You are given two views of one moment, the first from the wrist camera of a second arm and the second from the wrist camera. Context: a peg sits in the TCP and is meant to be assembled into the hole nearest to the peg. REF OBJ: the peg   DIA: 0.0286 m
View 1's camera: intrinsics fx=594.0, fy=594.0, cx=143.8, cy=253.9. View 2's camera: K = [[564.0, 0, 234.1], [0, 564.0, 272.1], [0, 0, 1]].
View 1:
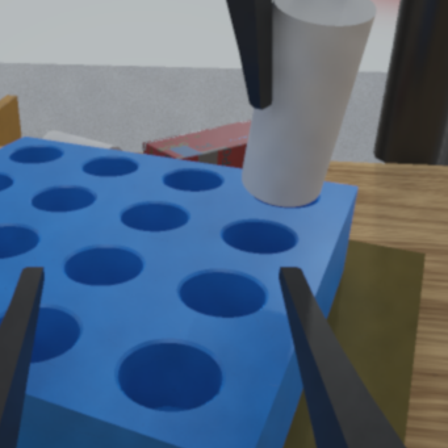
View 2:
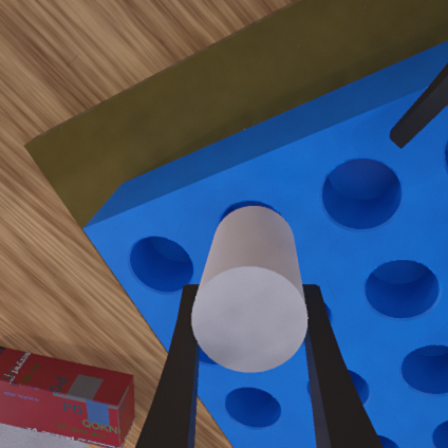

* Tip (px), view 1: (281, 180)
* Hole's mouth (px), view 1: (259, 235)
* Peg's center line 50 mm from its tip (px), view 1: (313, 49)
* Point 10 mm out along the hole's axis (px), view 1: (261, 212)
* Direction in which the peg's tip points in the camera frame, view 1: [-0.03, 0.70, 0.72]
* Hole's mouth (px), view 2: (252, 234)
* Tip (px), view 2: (253, 245)
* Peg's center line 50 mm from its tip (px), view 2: (250, 300)
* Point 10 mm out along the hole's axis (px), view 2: (248, 246)
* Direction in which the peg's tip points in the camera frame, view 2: [0.05, -0.34, 0.94]
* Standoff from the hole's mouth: 28.8 mm
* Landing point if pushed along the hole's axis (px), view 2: (266, 208)
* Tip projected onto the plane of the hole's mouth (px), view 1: (273, 251)

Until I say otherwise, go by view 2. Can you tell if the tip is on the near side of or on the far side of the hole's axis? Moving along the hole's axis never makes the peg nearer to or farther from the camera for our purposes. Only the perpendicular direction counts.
Near side

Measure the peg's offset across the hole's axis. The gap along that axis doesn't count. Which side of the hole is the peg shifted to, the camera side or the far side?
The camera side, 13.4 mm.

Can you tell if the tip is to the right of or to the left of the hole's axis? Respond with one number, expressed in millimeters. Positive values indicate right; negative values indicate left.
+1.9

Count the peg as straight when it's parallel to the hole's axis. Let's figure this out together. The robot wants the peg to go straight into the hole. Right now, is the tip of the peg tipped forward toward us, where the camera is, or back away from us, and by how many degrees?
Back away from us, 16 degrees.

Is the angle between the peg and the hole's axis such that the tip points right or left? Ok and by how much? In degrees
Left, 4 degrees

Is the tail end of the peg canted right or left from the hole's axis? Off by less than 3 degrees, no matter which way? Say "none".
Right
